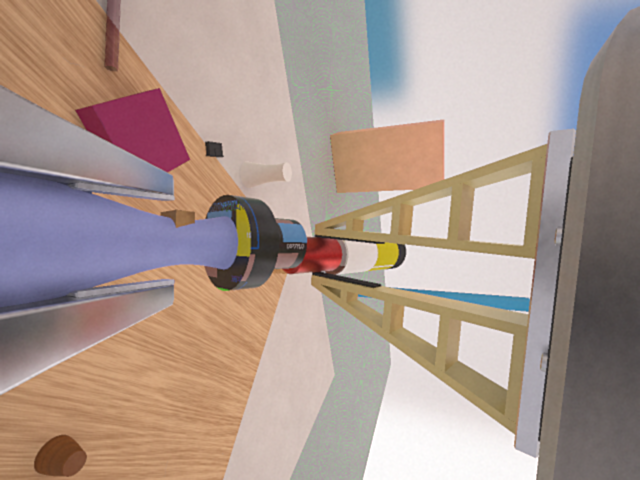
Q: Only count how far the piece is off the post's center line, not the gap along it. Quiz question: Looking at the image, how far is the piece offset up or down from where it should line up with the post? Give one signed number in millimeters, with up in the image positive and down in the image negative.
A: +5 mm
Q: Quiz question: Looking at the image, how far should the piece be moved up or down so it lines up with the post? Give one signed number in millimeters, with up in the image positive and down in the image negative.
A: -5 mm
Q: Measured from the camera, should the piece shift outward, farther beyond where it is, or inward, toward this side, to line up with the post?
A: Outward
